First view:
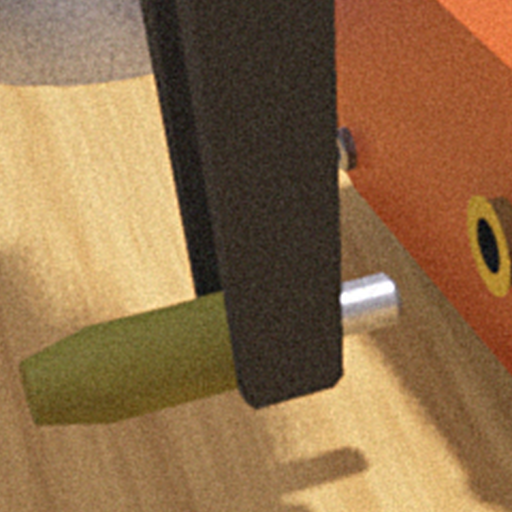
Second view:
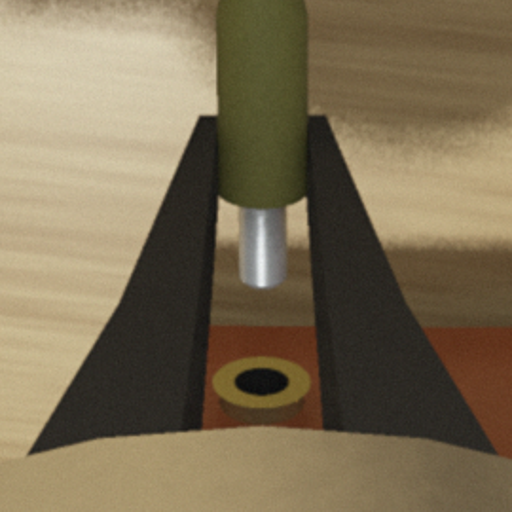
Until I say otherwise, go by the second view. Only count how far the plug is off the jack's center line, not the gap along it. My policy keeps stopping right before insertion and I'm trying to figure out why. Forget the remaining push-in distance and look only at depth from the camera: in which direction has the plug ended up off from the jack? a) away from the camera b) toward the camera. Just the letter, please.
a
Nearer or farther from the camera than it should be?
farther
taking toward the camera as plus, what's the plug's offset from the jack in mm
-3.3 mm
